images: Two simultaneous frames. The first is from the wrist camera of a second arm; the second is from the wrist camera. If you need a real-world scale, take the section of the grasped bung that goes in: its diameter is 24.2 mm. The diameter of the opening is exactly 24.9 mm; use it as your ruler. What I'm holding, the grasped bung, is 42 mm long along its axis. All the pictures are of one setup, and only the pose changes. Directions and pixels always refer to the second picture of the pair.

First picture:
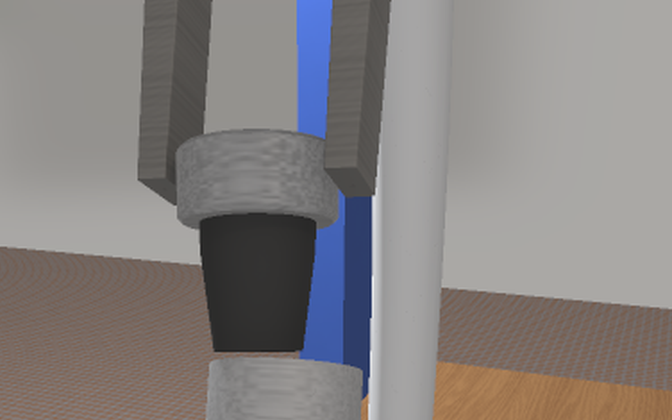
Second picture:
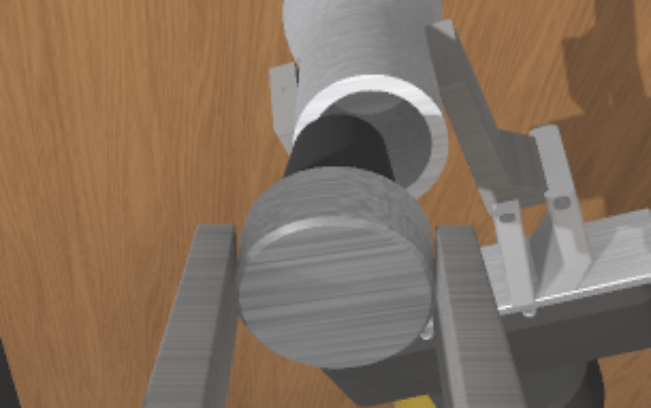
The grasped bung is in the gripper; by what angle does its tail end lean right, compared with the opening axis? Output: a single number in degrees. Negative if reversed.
-1
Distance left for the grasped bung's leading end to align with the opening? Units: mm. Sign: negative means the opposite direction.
-6.3
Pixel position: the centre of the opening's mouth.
[371, 146]
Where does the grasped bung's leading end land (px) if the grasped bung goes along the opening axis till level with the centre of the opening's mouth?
[339, 145]
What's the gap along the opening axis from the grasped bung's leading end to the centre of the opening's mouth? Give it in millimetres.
3.4 mm

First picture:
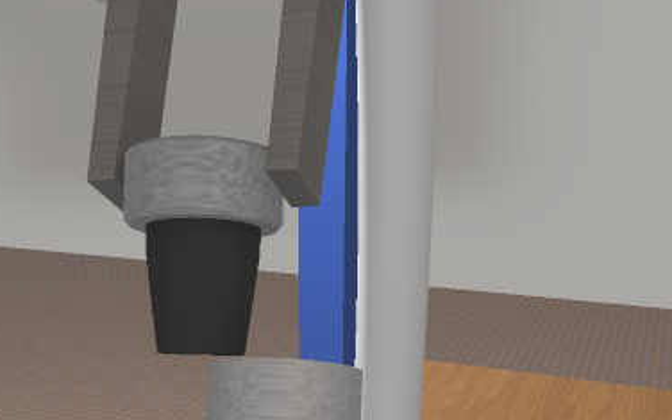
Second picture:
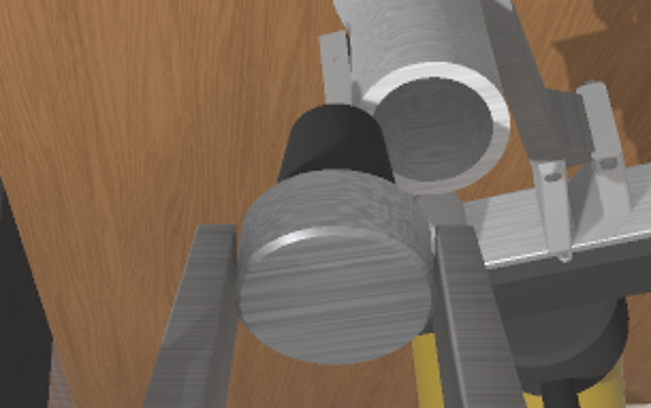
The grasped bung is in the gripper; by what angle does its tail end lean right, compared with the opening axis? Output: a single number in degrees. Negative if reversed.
-1
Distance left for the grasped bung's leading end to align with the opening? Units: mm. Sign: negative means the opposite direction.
-19.0
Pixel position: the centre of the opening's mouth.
[431, 130]
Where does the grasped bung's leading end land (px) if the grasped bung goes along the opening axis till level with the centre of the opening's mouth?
[336, 133]
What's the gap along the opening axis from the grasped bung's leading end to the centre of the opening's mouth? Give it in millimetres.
2.6 mm

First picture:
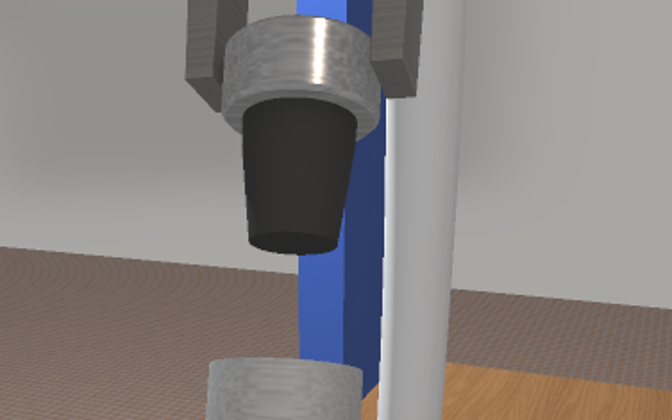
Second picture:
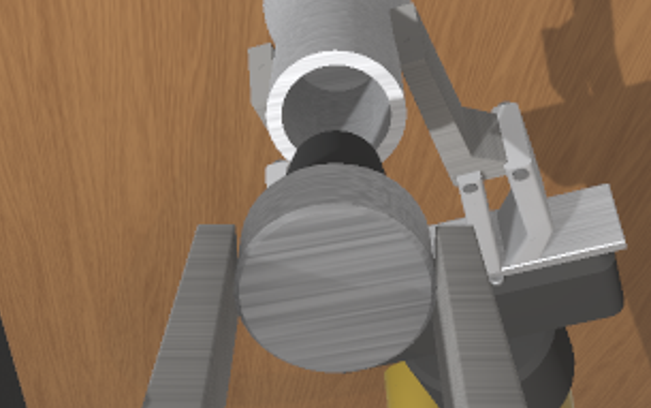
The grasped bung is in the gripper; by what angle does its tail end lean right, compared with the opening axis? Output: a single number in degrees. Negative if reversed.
0
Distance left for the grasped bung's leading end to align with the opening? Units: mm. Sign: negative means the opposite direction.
0.0
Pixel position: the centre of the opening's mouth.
[336, 115]
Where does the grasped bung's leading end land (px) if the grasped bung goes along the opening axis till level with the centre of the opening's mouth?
[336, 115]
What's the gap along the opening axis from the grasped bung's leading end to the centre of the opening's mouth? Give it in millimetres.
26.3 mm

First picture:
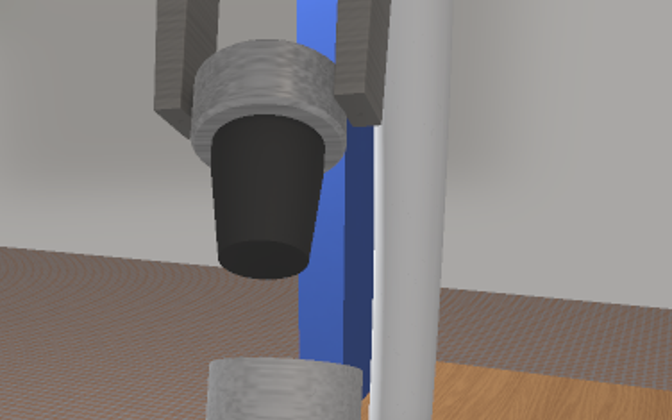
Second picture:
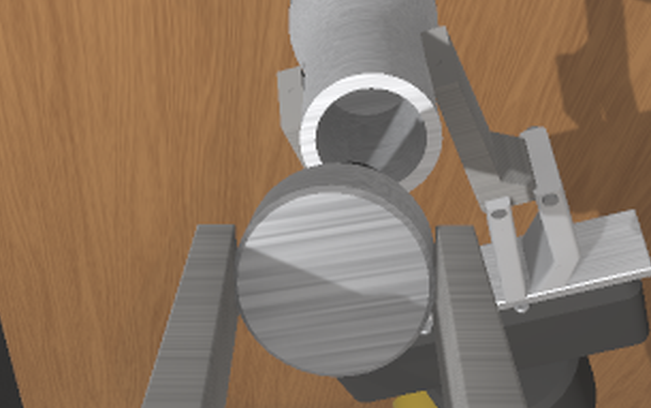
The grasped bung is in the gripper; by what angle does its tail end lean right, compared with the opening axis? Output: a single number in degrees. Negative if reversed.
-4
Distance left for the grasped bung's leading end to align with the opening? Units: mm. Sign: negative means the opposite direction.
-4.9
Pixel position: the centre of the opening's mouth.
[371, 139]
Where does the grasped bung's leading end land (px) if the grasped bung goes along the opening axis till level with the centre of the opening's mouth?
[349, 158]
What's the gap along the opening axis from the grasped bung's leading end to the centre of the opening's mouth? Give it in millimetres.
21.6 mm
